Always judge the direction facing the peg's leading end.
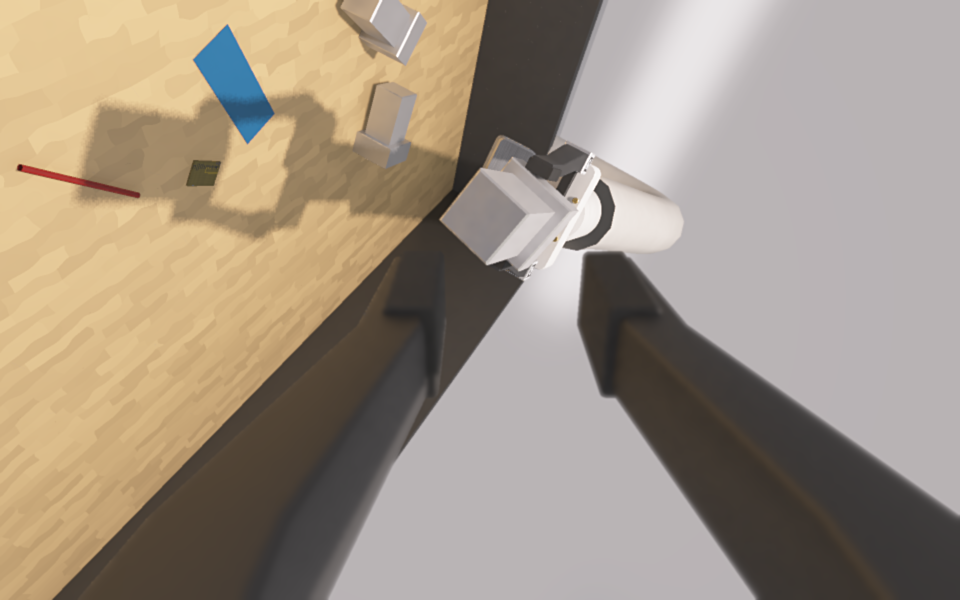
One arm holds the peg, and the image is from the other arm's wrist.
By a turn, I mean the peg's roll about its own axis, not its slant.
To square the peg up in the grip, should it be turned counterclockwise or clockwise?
counterclockwise
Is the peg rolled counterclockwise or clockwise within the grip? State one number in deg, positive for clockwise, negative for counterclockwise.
14
